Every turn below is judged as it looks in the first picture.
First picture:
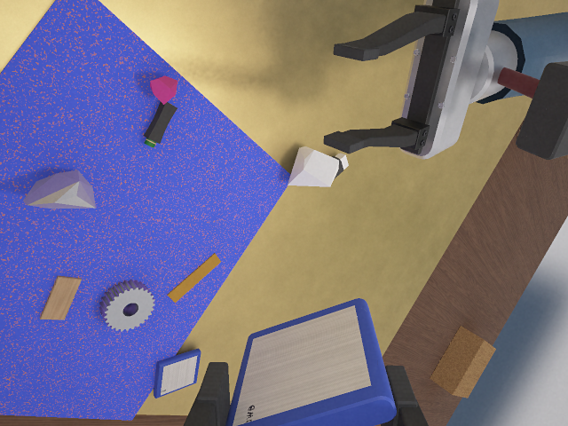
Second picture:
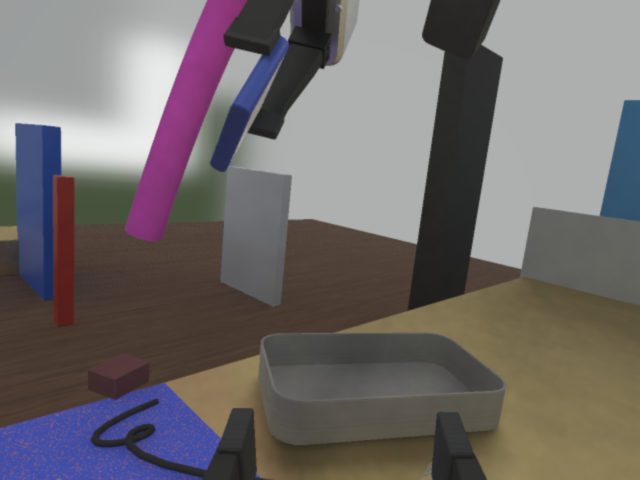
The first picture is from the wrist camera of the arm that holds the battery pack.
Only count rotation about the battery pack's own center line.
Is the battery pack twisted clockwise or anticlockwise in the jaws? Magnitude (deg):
22° anticlockwise
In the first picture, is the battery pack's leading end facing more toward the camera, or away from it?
Away
